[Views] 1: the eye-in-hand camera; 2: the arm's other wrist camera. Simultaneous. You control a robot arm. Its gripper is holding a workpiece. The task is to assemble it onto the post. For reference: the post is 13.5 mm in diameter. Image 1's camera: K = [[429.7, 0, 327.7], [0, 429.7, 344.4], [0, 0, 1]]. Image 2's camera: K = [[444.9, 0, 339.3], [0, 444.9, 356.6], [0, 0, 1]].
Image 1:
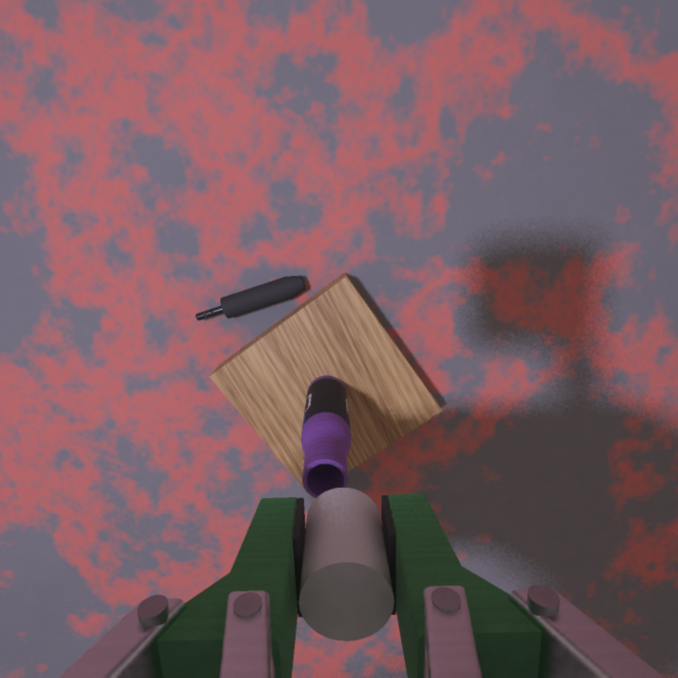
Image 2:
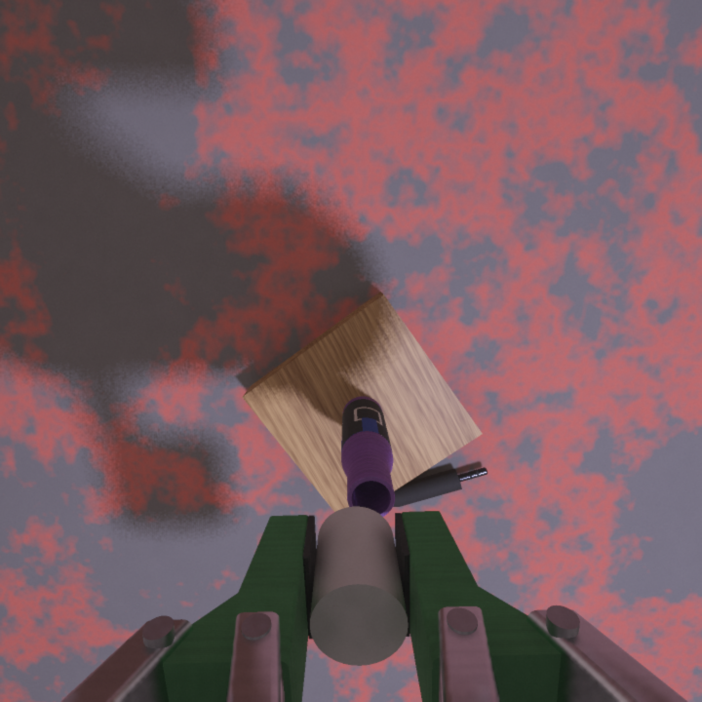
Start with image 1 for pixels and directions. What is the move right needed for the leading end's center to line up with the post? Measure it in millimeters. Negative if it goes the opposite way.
-4.7
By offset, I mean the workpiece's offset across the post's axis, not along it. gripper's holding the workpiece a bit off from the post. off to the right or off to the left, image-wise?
to the right
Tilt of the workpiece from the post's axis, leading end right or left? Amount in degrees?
0 deg
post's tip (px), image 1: (325, 480)
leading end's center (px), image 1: (343, 519)
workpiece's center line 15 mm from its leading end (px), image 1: (344, 563)
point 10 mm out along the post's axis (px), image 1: (324, 501)
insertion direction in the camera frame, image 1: [0.00, -0.26, 0.97]
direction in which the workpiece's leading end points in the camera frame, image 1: [0.01, -0.23, 0.97]
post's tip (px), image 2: (371, 498)
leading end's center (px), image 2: (355, 539)
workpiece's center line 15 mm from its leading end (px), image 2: (357, 584)
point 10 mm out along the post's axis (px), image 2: (373, 518)
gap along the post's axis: 18.1 mm
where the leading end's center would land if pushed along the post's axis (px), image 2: (354, 500)
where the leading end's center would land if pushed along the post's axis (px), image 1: (341, 479)
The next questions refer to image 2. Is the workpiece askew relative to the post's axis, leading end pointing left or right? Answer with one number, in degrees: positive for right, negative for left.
0
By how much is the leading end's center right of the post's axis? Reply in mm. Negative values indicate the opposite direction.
-4.7
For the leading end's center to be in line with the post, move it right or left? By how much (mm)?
4.7 mm right
